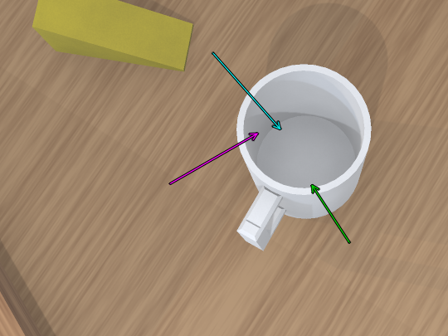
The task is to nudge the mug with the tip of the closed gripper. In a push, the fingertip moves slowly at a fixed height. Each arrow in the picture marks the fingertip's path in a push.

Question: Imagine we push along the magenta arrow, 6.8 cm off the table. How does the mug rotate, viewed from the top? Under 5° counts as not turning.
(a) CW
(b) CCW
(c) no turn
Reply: a
